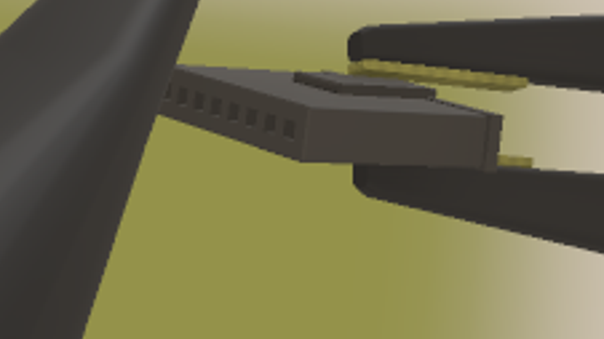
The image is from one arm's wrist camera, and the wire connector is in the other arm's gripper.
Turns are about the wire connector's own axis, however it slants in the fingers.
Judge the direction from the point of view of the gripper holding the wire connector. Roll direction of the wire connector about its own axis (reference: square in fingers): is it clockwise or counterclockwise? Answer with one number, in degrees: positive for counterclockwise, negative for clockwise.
19.2
